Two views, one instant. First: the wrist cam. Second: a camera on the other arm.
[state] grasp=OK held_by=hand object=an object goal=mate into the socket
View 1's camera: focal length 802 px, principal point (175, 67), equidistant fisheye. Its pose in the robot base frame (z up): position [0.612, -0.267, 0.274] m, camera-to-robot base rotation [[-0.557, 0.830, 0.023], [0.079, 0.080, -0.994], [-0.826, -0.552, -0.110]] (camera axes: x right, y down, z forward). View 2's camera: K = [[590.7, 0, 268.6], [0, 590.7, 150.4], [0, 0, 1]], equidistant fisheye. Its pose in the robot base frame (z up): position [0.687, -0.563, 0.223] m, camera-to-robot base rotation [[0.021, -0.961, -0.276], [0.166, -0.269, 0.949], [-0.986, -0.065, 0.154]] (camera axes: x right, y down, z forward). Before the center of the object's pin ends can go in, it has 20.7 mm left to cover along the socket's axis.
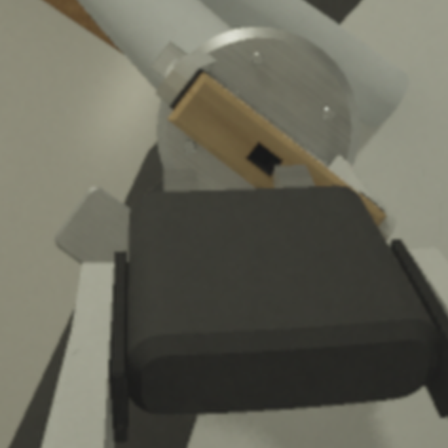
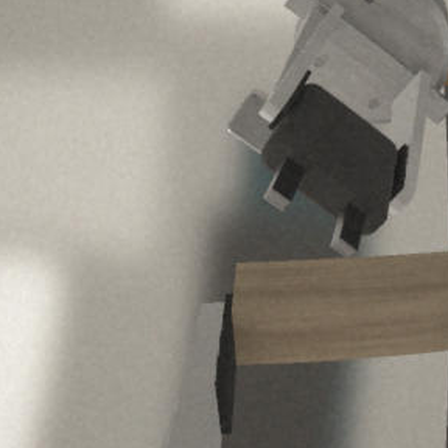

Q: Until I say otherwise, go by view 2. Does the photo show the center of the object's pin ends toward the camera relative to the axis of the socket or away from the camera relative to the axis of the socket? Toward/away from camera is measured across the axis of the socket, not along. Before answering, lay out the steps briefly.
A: Tip at (310, 225), socket at (384, 277)
Gap along the axis ≈ 20.7 mm
Pushed straight in, it lands at (316, 261)
Its miss has a component of 33.9 px toward the camera
Scale that way ≈ 3.79 px/mm
Offset = 33.9 / 3.79 = 8.9 mm
So: Toward
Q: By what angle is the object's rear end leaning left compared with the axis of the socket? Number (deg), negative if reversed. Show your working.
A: Tip at (310, 225)
50 mm back along its center line: (339, 143)
If it were straight, that would be at (300, 167)
The difference has a component of 44.8 px right
At about 2.98 px/mm, that's 44.8 / 2.98 = 15.0 mm
Its rear end leans asin(15.0 / 50) = 17° that way, so its tip points left
So: -17
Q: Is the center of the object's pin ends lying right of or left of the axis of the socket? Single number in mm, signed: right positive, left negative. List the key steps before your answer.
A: Tip at (310, 225), socket at (384, 277)
Gap along the axis ≈ 20.7 mm
Pushed straight in, it lands at (316, 261)
Its miss has a component of 60.8 px left
Scale that way ≈ 4.36 px/mm
Offset = 60.8 / 4.36 = 13.9 mm
So: -13.9
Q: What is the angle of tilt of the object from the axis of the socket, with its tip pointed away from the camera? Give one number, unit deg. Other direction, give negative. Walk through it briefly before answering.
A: Tip at (310, 225)
50 mm back along its center line: (339, 143)
If it were straight, that would be at (300, 167)
The difference has a component of 14.6 px toward the camera
At about 2.85 px/mm, that's 14.6 / 2.85 = 5.1 mm
Its rear end leans asin(5.1 / 50) = 6° that way, so its tip points away from the camera
So: 6
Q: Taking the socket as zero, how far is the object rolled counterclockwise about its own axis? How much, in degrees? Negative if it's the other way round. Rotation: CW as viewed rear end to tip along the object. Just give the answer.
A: 38
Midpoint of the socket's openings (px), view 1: (302, 188)
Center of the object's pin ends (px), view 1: (234, 175)
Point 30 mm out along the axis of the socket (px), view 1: (317, 210)
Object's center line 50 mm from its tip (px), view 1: (272, 317)
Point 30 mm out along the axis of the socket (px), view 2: (364, 226)
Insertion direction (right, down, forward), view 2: [0.00, 0.28, -0.96]
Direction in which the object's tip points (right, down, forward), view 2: [-0.25, 0.44, -0.86]
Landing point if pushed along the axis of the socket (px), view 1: (233, 164)
